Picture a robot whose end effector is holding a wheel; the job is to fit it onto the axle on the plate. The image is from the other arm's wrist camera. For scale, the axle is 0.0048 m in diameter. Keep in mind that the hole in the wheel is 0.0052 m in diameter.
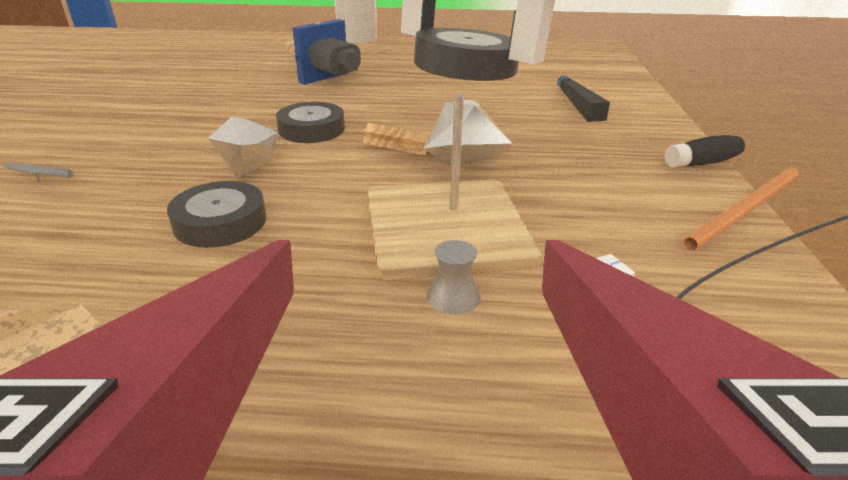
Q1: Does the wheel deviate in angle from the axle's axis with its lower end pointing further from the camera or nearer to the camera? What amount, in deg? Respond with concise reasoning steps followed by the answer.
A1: If it were straight, the wheel would be seen about 74° from end-on
It's seen about 77° from end-on
Its rear end leans 77 - 74 = 3° further from the camera, so its lower end points nearer to the camera
Answer: nearer, 3°

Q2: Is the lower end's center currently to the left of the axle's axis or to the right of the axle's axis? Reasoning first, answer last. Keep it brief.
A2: Lower end at (465, 67), axle at (459, 95)
Gap along the axis ≈ 13.8 mm
Pushed straight on, it lands at (463, 95)
Its miss has a component of 4.5 px to the right
Scale that way ≈ 1.98 px/mm
Offset = 4.5 / 1.98 = 2.3 mm
Answer: right
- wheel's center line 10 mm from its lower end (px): (467, 46)
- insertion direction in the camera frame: [-0.01, 0.83, 0.55]
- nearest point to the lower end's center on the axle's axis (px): (460, 68)
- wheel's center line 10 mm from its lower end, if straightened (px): (466, 46)
